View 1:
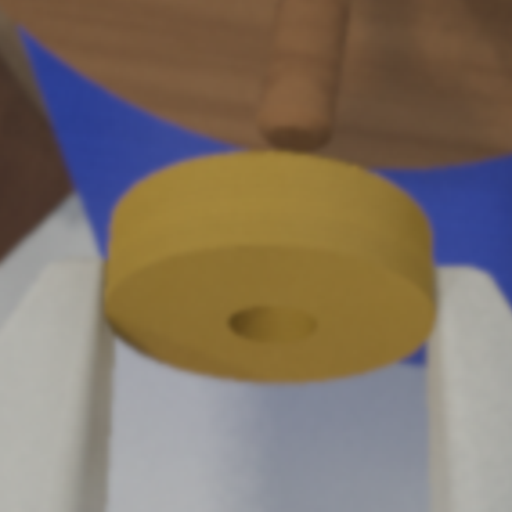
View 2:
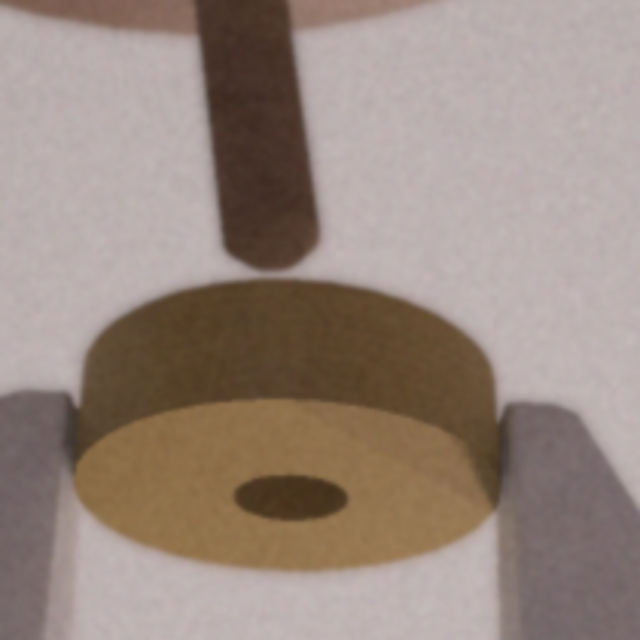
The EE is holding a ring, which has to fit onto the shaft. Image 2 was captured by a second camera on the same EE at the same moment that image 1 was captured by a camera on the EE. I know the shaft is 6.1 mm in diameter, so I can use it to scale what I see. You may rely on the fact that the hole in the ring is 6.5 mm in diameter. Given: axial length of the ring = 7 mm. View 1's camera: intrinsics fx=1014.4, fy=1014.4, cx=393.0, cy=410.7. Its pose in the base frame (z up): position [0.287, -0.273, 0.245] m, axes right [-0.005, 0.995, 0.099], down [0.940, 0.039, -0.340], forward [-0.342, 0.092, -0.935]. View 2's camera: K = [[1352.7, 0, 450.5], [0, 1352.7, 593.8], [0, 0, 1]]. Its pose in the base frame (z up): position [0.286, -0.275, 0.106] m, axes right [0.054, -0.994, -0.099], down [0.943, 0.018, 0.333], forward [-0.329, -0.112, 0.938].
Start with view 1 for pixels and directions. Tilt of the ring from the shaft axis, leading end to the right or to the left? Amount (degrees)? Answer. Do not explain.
left, 7.3 degrees
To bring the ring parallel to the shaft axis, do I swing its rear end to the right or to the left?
left
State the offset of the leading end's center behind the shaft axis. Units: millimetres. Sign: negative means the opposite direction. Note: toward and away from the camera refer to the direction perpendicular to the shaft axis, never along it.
-0.1
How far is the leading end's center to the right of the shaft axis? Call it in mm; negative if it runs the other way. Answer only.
-0.1
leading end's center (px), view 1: [274, 239]
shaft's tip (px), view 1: [292, 140]
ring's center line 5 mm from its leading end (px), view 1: [273, 299]
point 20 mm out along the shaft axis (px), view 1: [253, 374]
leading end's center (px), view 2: [292, 387]
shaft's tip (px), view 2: [273, 255]
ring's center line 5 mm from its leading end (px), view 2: [291, 465]
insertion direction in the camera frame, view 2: [-0.15, -0.94, 0.32]
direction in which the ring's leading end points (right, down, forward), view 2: [-0.02, -0.94, 0.34]
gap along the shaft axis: 9.0 mm
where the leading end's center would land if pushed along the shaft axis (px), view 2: [275, 255]
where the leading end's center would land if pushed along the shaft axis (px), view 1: [290, 139]
